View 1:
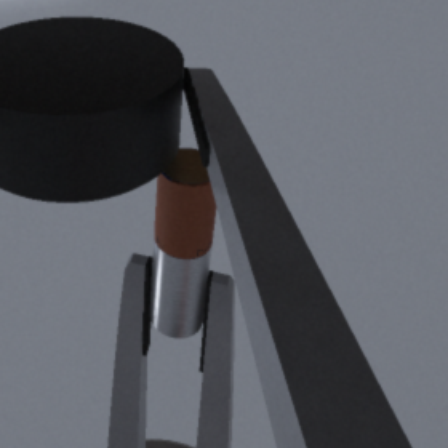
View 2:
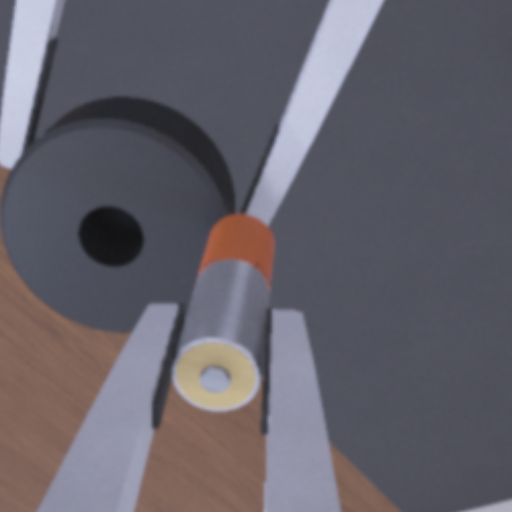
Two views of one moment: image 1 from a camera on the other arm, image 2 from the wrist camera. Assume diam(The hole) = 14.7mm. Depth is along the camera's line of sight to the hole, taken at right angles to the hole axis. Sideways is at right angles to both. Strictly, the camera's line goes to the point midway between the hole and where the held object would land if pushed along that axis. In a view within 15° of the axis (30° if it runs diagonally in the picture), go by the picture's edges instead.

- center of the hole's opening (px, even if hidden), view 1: [72, 138]
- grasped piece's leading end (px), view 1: [189, 165]
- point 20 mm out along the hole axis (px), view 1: [74, 203]
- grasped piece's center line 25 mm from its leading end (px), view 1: [182, 246]
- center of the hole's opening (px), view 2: [111, 237]
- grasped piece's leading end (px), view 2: [241, 243]
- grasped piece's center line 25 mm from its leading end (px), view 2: [230, 300]
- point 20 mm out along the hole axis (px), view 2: [89, 276]
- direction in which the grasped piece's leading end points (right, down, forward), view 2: [0.08, -0.49, 0.87]
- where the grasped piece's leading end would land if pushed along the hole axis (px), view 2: [242, 241]
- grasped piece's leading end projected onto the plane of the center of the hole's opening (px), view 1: [189, 161]

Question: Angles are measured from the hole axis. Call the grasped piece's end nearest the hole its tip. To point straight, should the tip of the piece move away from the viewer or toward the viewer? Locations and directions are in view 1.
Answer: away

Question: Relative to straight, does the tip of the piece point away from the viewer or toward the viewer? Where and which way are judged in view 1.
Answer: toward

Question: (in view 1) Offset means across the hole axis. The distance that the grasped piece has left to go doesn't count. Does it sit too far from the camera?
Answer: No.

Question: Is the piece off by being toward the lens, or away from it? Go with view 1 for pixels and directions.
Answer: Toward the lens, 8 mm.

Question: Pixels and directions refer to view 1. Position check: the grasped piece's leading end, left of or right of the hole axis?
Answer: right

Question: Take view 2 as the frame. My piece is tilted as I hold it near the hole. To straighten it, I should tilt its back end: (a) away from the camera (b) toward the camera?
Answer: b

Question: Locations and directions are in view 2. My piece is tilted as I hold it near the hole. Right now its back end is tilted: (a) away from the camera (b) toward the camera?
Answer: a
